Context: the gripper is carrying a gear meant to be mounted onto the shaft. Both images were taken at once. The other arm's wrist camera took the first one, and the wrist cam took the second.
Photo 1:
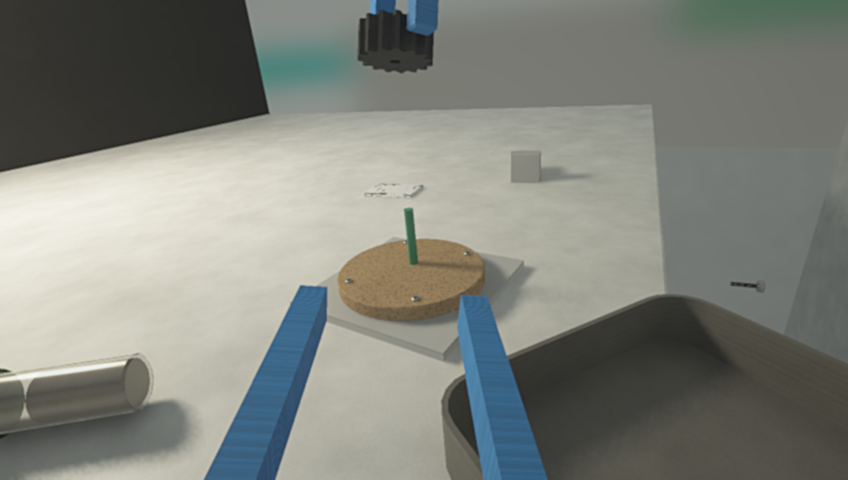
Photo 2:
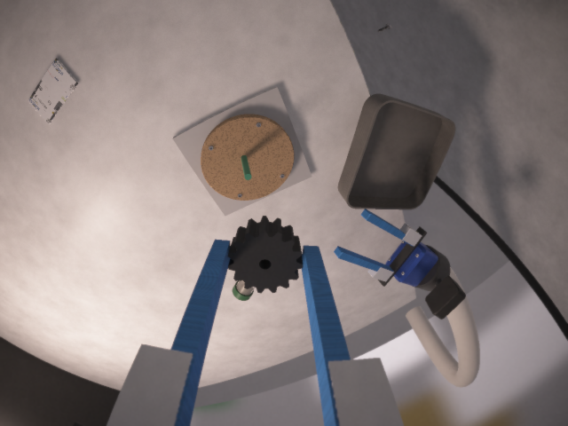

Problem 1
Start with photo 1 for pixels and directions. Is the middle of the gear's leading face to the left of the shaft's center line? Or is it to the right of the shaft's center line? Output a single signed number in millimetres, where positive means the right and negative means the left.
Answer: +1.2

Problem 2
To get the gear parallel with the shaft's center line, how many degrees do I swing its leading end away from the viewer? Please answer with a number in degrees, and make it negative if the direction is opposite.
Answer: +18

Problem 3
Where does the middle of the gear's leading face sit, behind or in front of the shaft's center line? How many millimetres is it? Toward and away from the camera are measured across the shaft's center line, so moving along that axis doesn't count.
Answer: 0.4 mm in front
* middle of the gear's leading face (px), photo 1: (395, 61)
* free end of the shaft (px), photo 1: (408, 209)
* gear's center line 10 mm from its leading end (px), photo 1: (396, 44)
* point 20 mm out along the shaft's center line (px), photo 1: (405, 180)
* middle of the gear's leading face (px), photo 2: (266, 247)
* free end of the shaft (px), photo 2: (248, 177)
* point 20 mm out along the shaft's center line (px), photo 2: (250, 188)
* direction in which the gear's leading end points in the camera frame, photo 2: [-0.03, -0.38, 0.92]
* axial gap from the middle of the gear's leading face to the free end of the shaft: 90.9 mm
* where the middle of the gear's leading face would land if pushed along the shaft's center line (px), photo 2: (249, 176)
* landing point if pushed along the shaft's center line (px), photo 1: (410, 209)
